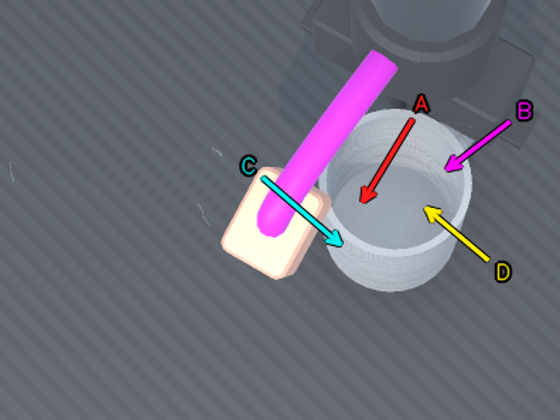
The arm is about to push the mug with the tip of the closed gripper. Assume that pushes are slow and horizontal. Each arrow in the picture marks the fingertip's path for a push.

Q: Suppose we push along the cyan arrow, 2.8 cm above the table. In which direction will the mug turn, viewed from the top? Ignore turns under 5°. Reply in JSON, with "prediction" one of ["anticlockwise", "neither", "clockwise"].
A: {"prediction": "anticlockwise"}
